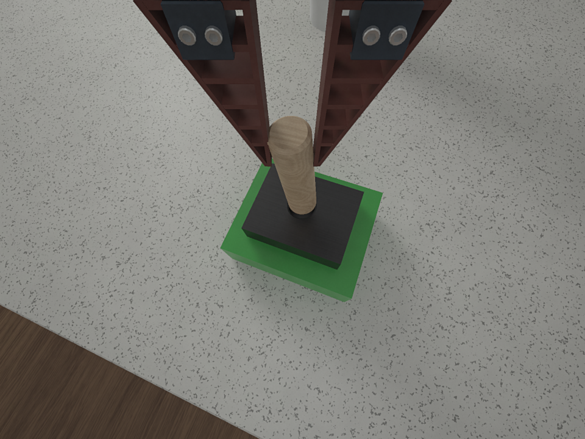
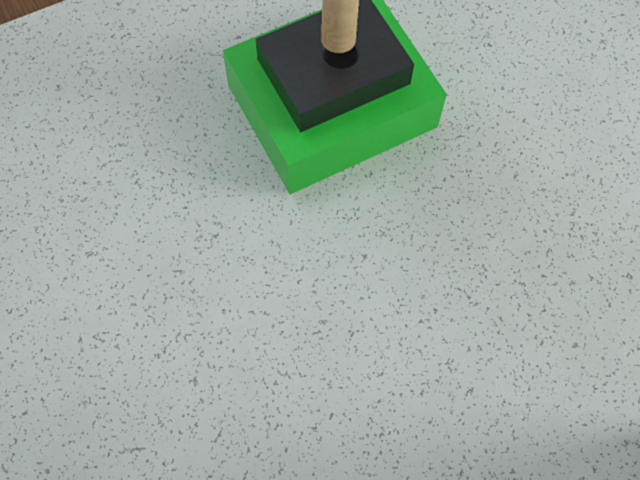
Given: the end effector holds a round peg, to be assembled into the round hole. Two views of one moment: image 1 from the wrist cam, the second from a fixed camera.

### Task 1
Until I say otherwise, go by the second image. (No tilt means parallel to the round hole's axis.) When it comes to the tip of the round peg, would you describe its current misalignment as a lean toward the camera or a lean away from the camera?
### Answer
Toward
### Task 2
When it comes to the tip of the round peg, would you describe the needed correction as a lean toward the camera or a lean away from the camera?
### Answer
Away
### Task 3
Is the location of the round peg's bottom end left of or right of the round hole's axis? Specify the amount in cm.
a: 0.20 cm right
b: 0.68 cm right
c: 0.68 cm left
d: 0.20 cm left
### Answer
d
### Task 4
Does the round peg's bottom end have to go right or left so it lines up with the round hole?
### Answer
Right
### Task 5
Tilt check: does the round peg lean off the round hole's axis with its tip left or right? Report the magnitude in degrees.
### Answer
0°
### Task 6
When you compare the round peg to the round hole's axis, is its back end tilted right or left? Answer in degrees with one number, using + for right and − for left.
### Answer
0
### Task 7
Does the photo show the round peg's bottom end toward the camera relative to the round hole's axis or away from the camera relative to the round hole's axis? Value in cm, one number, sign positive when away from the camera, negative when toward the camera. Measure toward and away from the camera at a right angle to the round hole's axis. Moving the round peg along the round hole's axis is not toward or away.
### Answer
0.09
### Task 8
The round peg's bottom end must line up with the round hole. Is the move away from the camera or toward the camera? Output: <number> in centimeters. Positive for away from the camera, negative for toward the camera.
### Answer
-0.09
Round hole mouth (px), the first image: (301, 205)
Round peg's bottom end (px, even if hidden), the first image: (302, 201)
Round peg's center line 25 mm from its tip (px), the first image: (299, 189)
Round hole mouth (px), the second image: (340, 53)
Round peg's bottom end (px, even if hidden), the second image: (338, 41)
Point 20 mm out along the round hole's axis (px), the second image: (341, 34)
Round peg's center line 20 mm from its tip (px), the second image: (339, 19)
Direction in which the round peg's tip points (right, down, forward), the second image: [-0.01, 0.46, 0.89]
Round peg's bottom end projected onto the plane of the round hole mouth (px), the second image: (337, 51)
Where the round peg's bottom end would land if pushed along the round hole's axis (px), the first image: (302, 207)
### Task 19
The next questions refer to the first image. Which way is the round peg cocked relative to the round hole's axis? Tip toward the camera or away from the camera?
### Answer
Away
